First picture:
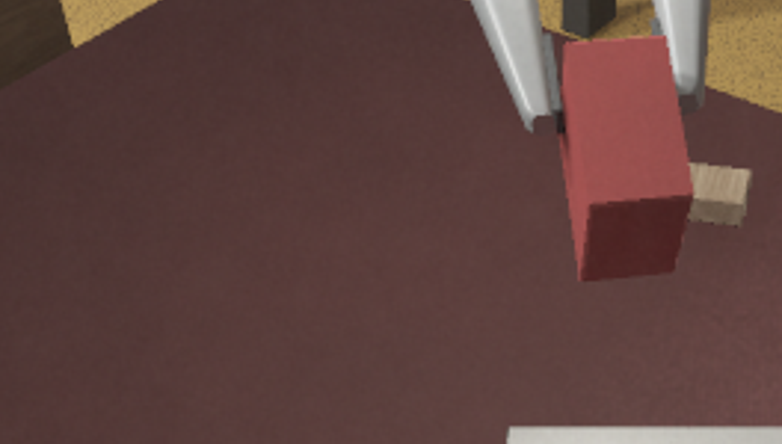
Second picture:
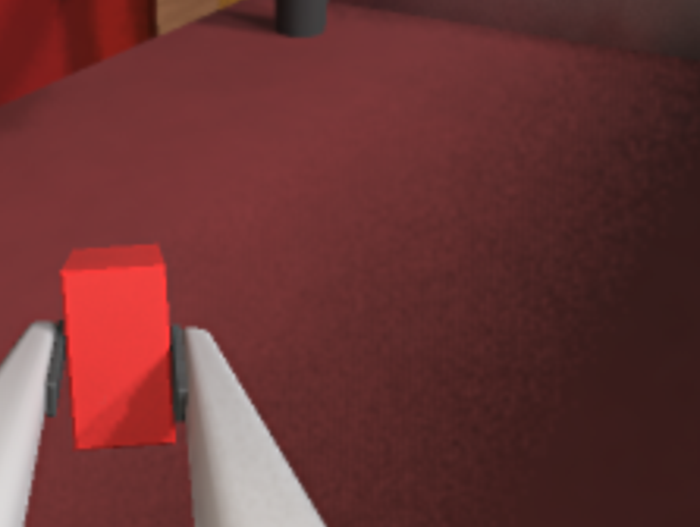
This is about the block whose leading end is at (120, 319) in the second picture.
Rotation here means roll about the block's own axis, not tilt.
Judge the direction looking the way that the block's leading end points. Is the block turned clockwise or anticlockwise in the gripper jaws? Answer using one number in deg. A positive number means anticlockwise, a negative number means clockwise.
6.8

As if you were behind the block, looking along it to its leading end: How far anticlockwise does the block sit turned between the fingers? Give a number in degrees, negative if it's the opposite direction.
6.8

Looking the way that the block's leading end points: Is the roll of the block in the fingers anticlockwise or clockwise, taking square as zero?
Anticlockwise
